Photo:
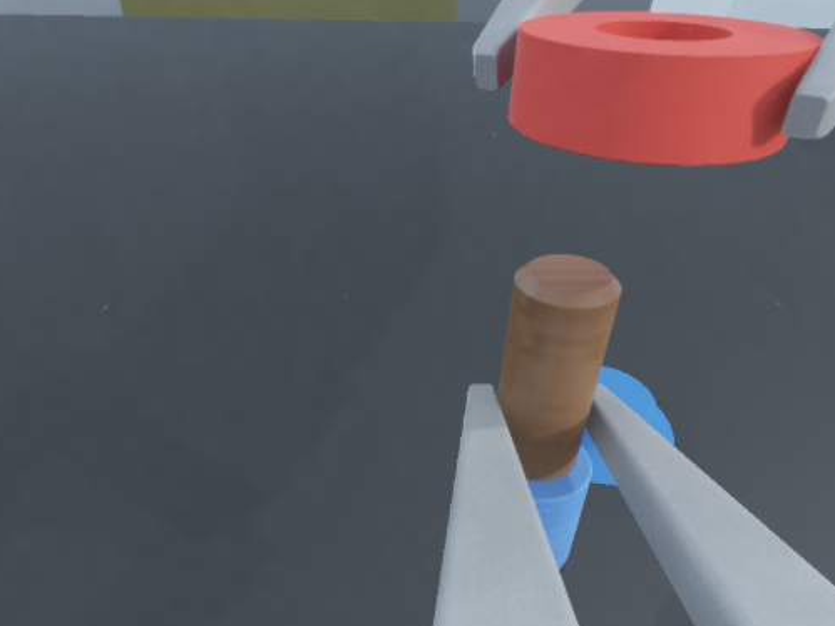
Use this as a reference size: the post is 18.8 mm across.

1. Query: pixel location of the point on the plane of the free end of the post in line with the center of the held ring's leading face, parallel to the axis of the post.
(609, 250)
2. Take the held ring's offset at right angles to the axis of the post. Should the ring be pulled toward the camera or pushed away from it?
pulled
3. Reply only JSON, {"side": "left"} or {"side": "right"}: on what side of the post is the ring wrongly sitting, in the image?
{"side": "right"}
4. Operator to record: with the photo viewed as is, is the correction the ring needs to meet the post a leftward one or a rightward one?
Leftward
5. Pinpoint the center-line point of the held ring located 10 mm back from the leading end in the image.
(655, 58)
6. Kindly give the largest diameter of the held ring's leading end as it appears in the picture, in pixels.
277 px
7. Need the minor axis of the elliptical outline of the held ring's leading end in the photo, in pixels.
68 px
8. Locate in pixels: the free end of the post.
(569, 272)
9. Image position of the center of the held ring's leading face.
(639, 124)
